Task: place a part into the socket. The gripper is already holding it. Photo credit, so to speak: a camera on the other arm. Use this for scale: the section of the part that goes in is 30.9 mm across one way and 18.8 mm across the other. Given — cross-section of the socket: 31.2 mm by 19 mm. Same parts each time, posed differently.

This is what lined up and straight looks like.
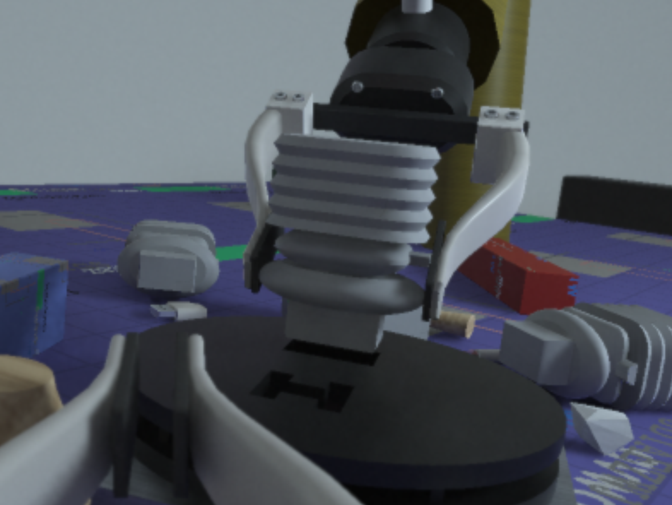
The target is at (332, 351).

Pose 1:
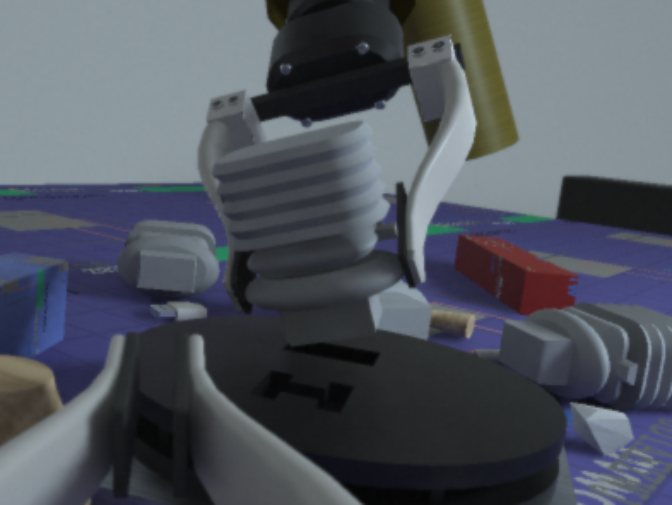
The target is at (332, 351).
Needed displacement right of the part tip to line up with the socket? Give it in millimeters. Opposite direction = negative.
-1
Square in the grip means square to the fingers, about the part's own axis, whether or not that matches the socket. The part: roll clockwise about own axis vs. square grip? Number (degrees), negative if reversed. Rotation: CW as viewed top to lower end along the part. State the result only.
0
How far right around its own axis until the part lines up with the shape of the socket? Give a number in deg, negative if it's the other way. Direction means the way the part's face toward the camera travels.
0
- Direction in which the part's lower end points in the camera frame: [0.27, 0.94, 0.19]
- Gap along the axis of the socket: 6 mm

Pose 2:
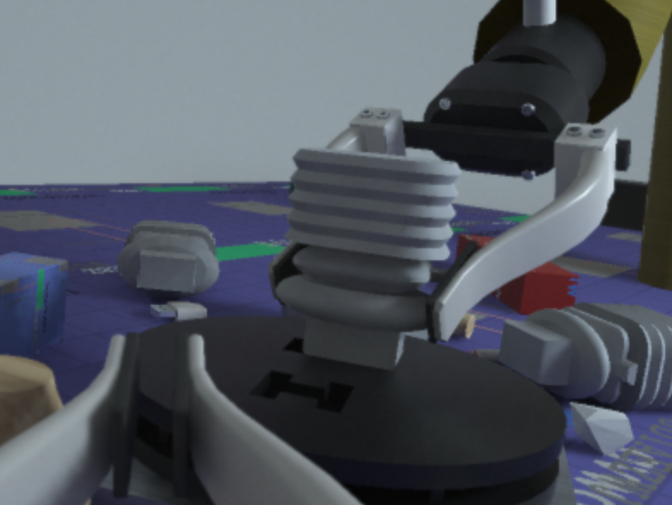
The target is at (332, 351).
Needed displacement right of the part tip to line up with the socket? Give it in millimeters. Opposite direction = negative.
-7
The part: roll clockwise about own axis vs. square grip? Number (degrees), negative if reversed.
-18
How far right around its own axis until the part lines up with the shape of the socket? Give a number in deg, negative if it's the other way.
1
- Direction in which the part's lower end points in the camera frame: [-0.09, 0.98, 0.16]
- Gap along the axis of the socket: 0 mm

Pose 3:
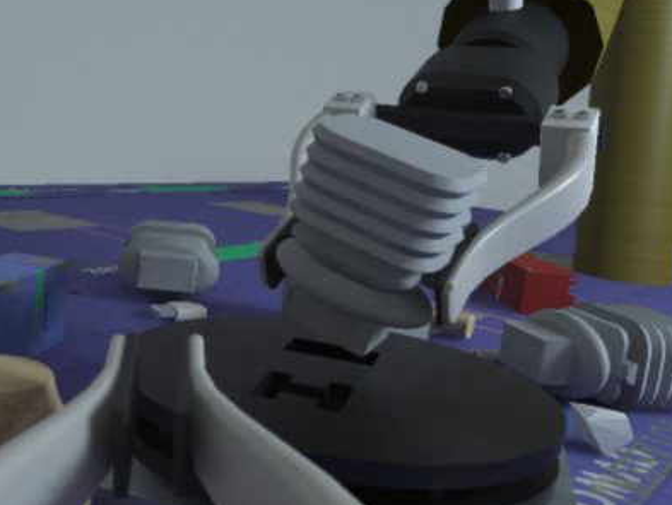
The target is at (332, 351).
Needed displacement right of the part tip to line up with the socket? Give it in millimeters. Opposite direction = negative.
0
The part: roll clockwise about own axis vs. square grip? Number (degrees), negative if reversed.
1
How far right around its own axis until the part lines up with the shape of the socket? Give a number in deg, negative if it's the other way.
14
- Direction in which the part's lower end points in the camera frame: [-0.23, 0.88, 0.42]
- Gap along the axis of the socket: 8 mm

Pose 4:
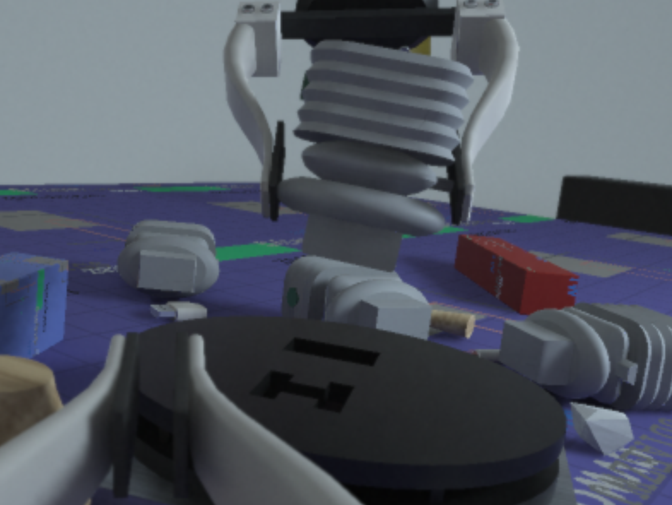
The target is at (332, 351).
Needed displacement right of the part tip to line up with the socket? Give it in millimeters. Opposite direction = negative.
-1
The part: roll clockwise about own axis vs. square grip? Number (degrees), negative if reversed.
-1
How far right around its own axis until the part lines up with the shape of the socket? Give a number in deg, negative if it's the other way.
-9
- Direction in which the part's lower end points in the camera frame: [-0.21, 0.98, 0.05]
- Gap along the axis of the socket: 32 mm

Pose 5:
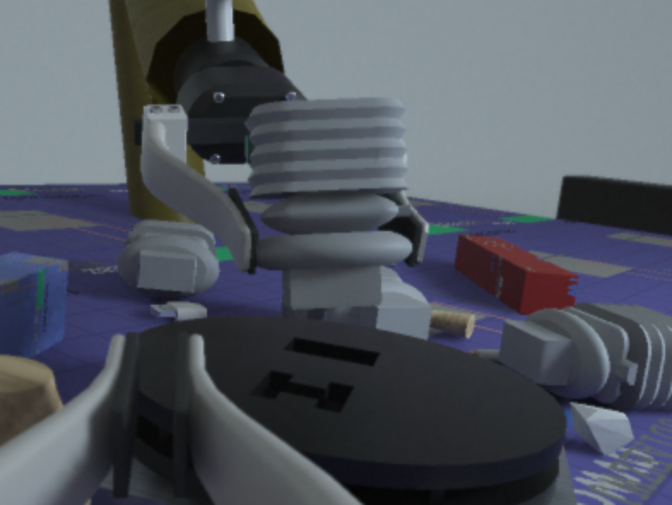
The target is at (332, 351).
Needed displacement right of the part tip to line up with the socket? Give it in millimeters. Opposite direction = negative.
2
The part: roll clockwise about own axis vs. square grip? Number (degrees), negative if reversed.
8
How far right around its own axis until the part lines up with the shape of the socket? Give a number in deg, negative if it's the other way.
-21
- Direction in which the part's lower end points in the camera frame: [0.04, 1.00, -0.01]
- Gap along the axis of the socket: 16 mm

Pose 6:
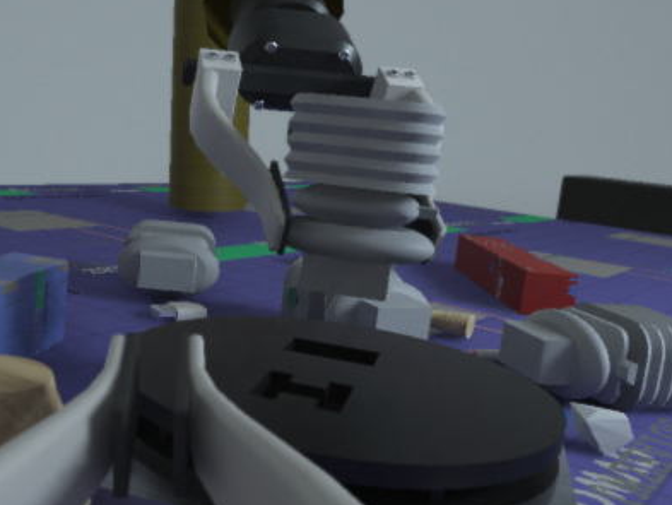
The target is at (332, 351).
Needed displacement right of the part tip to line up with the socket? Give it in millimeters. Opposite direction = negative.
-2
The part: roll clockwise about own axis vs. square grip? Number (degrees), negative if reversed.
26
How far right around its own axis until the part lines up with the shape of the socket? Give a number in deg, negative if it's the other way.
-2
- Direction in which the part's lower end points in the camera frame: [-0.10, 0.98, 0.14]
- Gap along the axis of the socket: 18 mm

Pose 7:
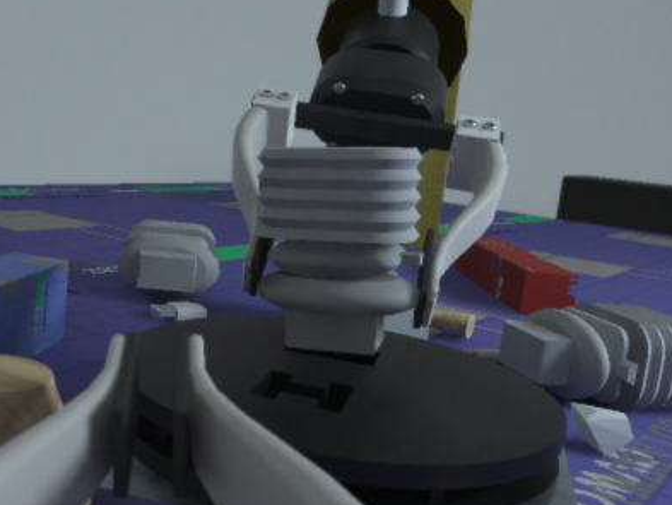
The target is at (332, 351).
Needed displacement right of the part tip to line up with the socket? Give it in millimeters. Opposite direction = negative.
-1
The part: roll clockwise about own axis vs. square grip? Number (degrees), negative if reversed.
8
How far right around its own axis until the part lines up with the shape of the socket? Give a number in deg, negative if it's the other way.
1
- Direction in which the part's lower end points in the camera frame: [0.00, 0.99, 0.13]
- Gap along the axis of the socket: 2 mm
